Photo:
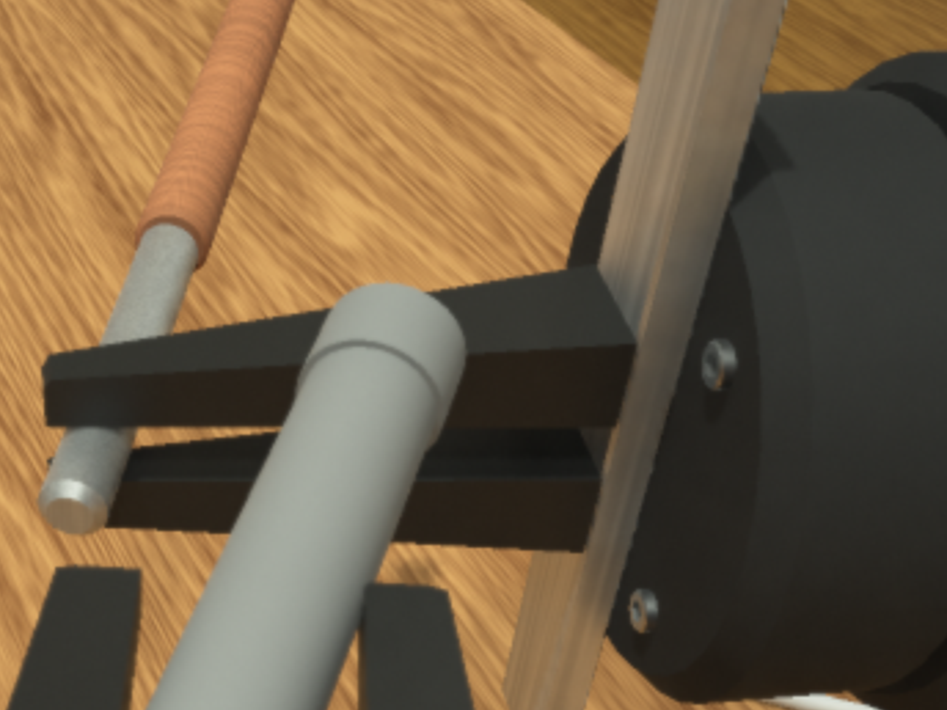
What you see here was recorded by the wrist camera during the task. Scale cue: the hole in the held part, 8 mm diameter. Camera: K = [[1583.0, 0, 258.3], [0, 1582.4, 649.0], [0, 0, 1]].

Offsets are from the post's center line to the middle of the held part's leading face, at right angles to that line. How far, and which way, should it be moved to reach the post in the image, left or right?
25.0 mm left
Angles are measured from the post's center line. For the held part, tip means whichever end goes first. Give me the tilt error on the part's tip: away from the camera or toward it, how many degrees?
Toward the camera, 2°
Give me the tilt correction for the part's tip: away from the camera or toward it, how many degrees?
Away from the camera, 2°
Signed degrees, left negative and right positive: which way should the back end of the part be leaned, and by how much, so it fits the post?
+8°
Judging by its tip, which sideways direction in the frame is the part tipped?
Right
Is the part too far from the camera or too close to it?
Too close to the camera, by 32.5 mm.
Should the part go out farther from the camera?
Yes
